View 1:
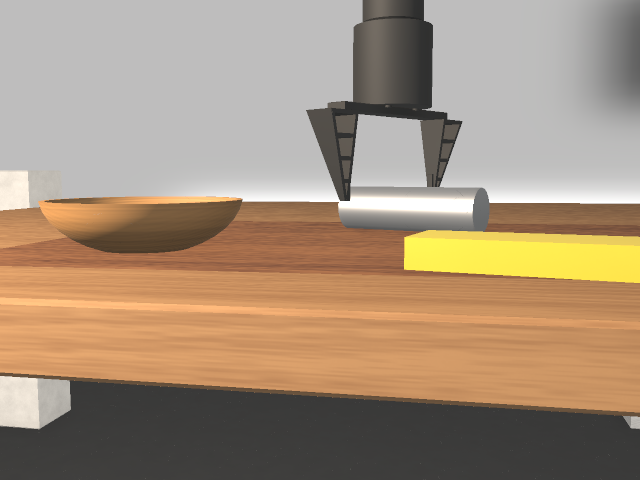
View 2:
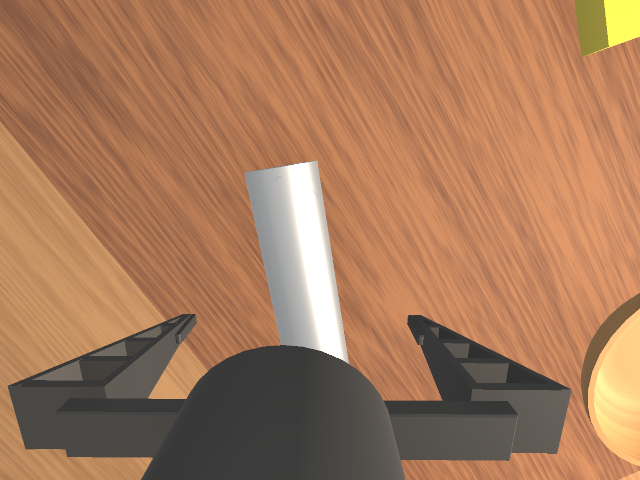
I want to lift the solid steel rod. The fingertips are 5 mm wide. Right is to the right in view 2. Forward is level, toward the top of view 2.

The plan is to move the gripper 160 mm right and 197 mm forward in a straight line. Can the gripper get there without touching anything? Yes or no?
No
